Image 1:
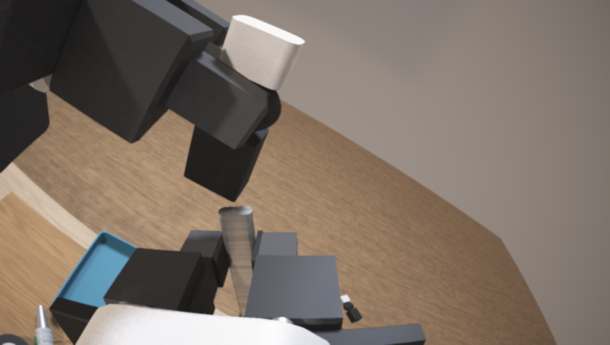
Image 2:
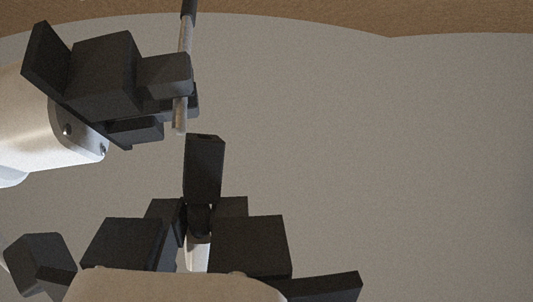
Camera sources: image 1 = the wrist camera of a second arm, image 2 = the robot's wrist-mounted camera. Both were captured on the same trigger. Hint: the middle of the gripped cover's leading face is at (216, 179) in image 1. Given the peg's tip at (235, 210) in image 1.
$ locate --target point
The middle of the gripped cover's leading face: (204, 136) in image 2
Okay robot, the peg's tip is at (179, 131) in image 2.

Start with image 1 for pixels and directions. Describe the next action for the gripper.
Swing the gripped cover's rear end 19.3 deg to the left and 14.2 deg away from the viewer, pivoting on its leading end. Twist it 17.3 deg anticlockwise, as seen from its rear end. Shift the gripped cover 4.5 mm to the right and 13.0 mm toward the viewer. Then slide it straight on.
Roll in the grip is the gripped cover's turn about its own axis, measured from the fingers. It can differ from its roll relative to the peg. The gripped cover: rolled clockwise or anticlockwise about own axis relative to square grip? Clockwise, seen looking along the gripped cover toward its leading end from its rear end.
Clockwise
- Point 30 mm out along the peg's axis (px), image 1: (224, 118)
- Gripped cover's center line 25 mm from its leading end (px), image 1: (236, 116)
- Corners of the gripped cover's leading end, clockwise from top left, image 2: (185, 132), (217, 134), (226, 142), (187, 139)
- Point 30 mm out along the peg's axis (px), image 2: (179, 206)
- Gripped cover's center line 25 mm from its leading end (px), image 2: (199, 200)
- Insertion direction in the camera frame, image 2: [-0.05, -0.98, 0.20]
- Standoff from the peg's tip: 4.8 mm
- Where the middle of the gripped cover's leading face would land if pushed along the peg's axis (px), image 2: (204, 124)
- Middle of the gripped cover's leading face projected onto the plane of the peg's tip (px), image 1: (218, 191)
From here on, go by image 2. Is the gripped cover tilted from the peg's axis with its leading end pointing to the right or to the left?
Right
